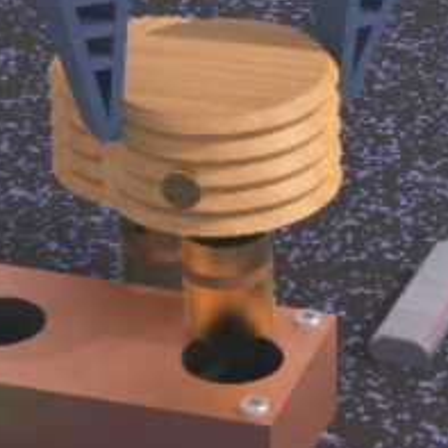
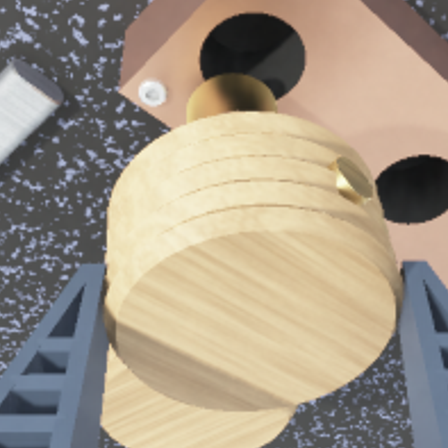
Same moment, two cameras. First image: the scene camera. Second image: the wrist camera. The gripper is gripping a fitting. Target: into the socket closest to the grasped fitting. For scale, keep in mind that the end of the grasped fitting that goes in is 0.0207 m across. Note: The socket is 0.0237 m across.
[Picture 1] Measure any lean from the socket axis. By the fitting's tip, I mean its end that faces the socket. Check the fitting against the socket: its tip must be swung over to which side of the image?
Left
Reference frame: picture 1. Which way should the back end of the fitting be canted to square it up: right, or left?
It should be canted right.
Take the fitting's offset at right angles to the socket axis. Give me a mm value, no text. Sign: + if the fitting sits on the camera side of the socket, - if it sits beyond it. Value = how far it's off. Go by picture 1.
-12.5
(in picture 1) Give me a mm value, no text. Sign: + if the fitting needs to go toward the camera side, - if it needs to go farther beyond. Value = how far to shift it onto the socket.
12.5
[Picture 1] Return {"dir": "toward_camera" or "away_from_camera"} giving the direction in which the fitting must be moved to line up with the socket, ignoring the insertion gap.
{"dir": "toward_camera"}
